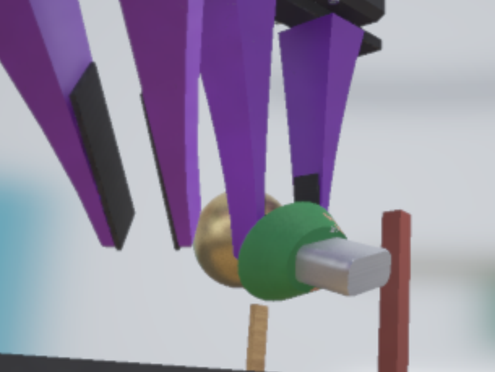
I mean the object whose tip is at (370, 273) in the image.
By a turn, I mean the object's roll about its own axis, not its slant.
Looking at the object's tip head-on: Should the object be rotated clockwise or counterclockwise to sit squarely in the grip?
clockwise

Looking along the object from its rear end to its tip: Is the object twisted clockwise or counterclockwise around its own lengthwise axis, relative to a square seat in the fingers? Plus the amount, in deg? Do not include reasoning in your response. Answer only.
clockwise, 12°

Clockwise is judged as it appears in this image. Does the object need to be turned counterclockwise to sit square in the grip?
no
